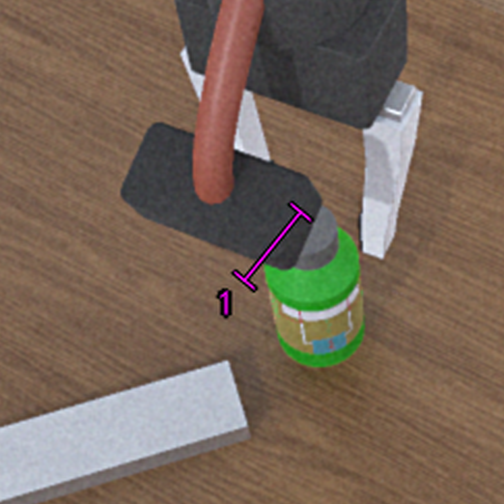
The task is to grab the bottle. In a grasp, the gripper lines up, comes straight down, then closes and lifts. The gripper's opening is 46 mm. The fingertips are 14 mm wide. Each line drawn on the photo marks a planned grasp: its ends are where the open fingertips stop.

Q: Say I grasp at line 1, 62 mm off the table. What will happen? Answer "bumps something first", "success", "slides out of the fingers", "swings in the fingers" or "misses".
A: slides out of the fingers
